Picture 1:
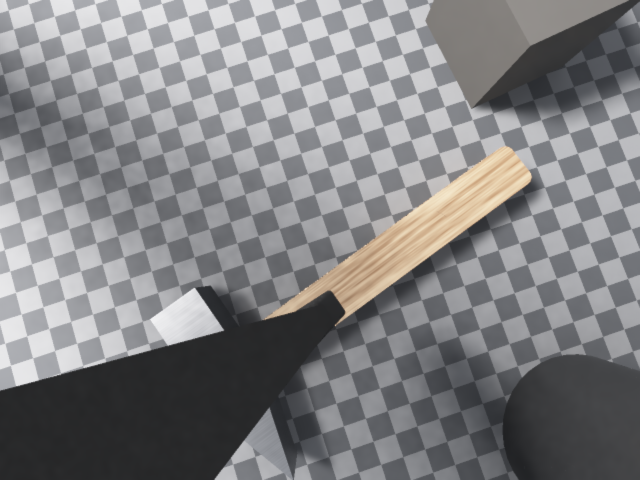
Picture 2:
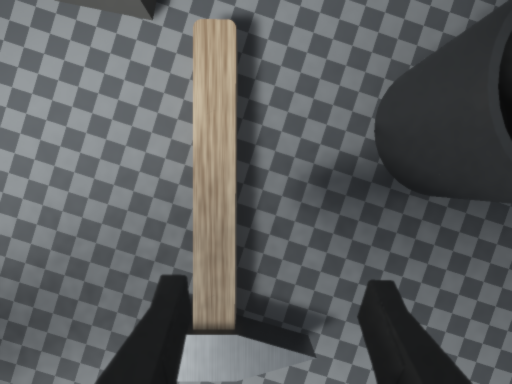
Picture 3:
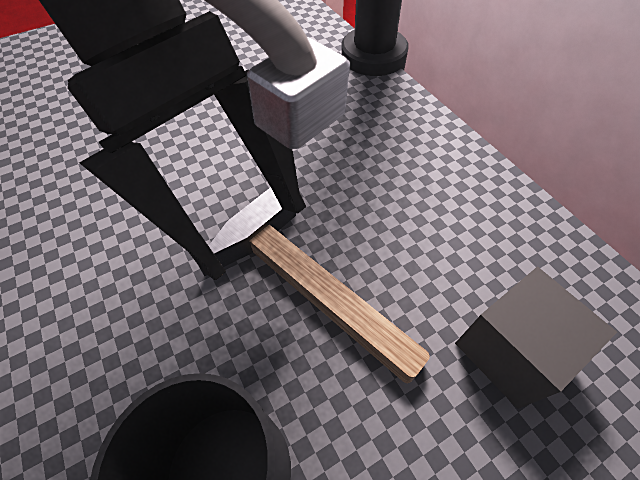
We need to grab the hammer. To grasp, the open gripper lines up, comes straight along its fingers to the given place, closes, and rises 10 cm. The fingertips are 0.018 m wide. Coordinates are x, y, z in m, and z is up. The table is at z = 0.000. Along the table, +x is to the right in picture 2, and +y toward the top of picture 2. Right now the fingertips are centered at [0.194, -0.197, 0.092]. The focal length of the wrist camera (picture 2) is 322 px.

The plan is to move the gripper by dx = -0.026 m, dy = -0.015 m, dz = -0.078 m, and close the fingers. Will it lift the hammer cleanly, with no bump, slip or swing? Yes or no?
Yes

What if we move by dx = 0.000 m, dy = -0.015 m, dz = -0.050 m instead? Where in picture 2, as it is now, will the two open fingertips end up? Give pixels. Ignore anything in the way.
[208, 289] and [328, 292]

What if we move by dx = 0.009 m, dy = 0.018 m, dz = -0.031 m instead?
[222, 230] and [358, 234]

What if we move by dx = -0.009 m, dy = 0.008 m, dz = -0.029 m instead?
[182, 254] and [320, 258]

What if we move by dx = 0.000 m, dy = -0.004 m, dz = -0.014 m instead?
[196, 291] and [350, 295]
